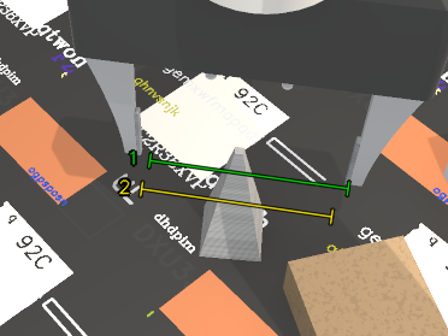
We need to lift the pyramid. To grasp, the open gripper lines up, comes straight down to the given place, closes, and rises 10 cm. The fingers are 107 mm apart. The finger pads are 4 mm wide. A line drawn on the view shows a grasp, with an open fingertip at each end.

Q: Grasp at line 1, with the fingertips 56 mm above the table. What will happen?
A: It's held firmly, and lifts cleanly.
